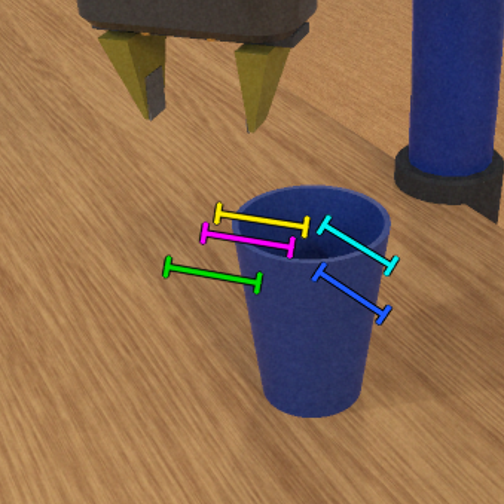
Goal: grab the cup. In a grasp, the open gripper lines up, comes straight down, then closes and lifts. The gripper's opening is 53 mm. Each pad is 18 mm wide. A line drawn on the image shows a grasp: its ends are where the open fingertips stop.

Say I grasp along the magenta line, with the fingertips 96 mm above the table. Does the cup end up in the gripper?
Yes.
